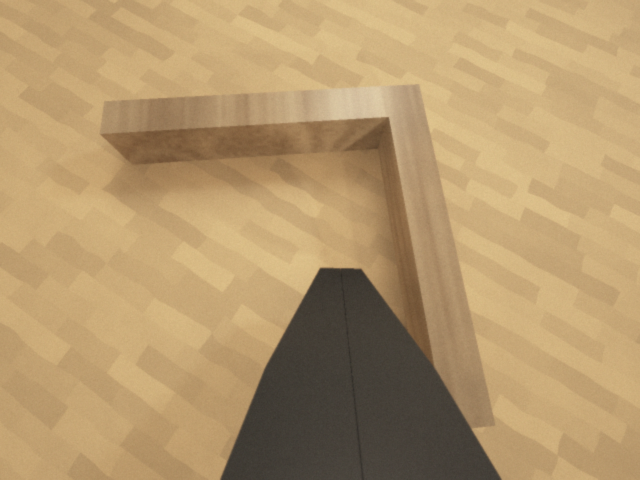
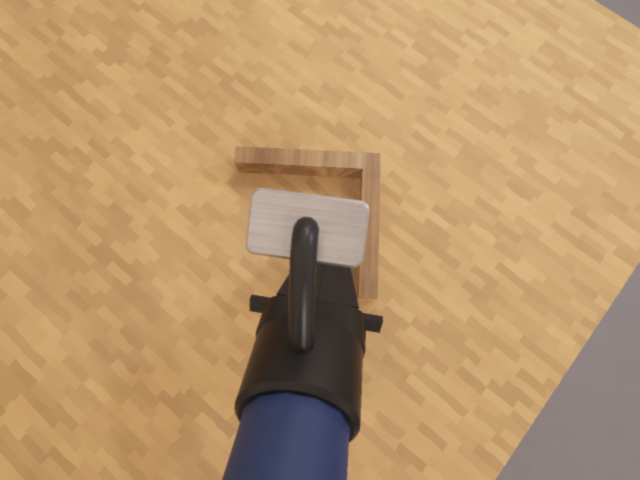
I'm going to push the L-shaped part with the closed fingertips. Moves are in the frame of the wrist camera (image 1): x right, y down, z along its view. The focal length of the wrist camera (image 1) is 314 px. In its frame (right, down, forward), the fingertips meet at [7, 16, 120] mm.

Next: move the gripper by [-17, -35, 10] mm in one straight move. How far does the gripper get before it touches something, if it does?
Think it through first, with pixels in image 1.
Path of the gripper's tip: [339, 282] to [296, 194]
Height above the table: 17 mm to 17 mm
Nothing is in the way.
Answer: All the way

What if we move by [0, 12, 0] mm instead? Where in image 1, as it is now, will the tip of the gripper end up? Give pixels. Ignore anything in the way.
[338, 312]

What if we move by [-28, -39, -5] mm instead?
[264, 177]

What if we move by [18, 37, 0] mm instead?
[386, 380]

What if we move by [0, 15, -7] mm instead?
[340, 326]

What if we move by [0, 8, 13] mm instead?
[336, 296]
